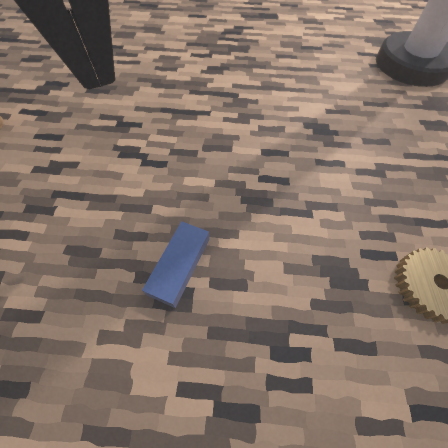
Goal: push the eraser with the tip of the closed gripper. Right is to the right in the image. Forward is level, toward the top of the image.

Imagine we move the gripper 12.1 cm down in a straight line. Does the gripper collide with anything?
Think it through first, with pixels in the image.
Path of the gripper's tip: (100, 84) to (150, 206)
Height above the table: 10.5 cm to -1.6 cm
After 10.6 cm, a finger hits the table at (146, 194).
Answer: Yes
